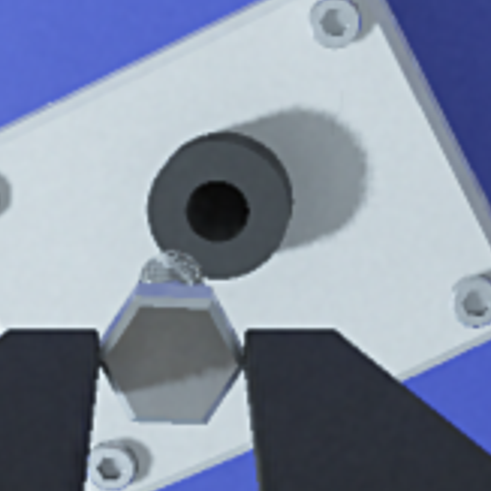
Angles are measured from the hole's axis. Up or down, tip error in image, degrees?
Down 3°
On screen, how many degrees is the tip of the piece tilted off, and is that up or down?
3°, down
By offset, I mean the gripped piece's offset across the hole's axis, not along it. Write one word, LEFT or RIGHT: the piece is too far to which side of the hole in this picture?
LEFT
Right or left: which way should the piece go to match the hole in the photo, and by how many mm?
Right, 0.9 mm
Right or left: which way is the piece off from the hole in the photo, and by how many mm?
Left, 0.9 mm
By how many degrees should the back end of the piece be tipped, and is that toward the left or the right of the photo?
8°, toward the left.
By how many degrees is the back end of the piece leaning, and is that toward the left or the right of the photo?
8°, toward the right.
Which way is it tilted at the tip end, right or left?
left
